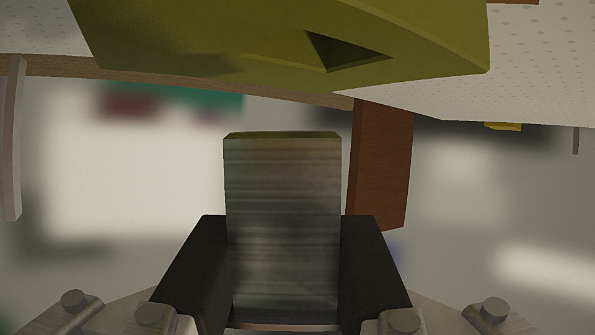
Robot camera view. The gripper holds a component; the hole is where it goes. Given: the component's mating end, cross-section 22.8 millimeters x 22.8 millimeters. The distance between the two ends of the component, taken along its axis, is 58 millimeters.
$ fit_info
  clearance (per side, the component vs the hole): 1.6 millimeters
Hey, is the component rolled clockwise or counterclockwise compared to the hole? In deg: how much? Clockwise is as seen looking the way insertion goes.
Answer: counterclockwise, 31 degrees

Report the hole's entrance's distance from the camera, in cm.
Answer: 7.8 cm

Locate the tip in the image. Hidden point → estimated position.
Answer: (285,131)

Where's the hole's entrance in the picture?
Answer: (312,55)

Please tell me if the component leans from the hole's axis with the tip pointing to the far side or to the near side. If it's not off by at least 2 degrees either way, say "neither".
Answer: near side

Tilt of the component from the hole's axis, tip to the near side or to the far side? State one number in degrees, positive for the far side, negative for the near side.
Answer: -3

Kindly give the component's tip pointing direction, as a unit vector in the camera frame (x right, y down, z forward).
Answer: [-0.01, -0.99, -0.13]

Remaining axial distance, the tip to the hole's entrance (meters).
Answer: 0.0191 m

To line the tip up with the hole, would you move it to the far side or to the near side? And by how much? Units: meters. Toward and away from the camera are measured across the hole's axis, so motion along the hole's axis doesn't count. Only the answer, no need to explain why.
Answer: far side, 0.0040 m

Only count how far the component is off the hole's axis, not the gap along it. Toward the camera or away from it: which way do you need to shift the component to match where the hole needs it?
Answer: Away
